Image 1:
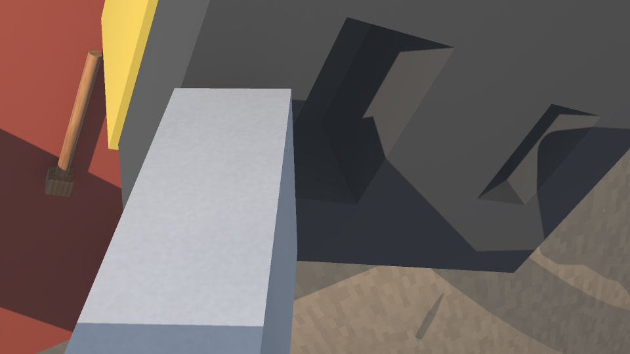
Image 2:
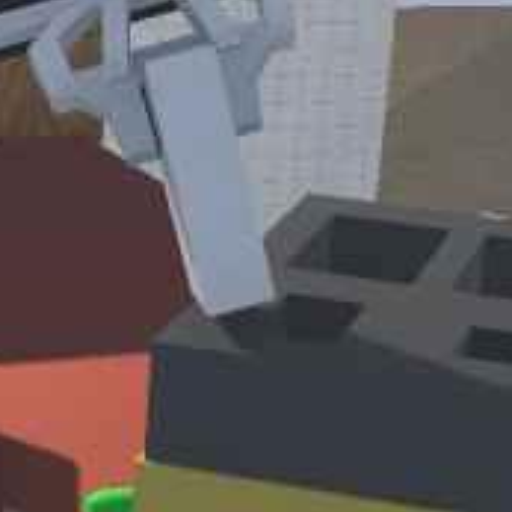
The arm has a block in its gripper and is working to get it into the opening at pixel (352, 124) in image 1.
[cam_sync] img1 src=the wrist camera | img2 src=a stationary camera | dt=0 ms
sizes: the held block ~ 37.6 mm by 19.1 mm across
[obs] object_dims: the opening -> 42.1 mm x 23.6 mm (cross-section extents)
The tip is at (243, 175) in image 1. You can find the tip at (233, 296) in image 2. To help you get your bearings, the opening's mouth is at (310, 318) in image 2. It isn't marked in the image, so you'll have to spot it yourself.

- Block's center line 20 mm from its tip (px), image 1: (227, 254)
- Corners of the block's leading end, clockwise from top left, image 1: (180, 89), (287, 90), (294, 245), (207, 244)
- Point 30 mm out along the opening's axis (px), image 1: (410, 239)
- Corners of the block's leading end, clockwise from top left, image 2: (194, 292), (253, 276), (273, 300), (211, 317)
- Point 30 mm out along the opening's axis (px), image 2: (320, 215)
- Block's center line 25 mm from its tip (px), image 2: (211, 210)
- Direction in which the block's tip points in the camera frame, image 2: [0.26, 0.92, 0.30]
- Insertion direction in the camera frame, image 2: [-0.06, 0.92, 0.39]
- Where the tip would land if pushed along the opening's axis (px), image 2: (231, 318)
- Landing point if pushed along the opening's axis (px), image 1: (236, 152)
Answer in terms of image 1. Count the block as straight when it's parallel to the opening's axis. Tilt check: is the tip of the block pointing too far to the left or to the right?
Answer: right
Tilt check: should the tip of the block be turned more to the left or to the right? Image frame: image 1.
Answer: left
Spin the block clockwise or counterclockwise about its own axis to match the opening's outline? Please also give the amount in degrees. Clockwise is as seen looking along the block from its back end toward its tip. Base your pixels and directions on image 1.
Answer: 24° clockwise
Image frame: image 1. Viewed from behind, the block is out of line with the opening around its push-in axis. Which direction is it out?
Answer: Counterclockwise
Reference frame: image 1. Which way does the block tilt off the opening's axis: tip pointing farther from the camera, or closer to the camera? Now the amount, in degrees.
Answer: 11° farther
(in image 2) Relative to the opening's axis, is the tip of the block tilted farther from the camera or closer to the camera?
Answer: Closer
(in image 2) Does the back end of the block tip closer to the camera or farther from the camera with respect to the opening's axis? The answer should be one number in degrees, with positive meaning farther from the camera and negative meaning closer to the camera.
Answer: 3
